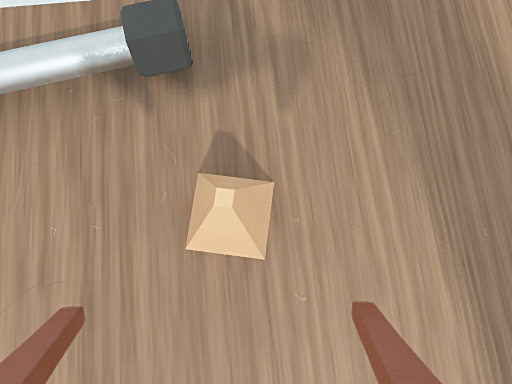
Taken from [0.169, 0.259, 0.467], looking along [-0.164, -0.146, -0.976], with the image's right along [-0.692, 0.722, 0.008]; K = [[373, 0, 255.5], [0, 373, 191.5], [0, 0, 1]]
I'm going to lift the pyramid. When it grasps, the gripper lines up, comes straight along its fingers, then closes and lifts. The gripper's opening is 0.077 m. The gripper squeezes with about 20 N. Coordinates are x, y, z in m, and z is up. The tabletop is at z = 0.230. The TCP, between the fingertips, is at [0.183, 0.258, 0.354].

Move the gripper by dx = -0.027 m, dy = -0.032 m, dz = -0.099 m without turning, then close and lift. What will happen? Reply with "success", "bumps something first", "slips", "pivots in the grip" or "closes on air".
success

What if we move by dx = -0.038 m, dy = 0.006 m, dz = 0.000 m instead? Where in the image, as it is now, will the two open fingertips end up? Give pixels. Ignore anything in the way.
[193, 231] and [447, 227]

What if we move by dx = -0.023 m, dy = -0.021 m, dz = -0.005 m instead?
[102, 209] and [344, 206]
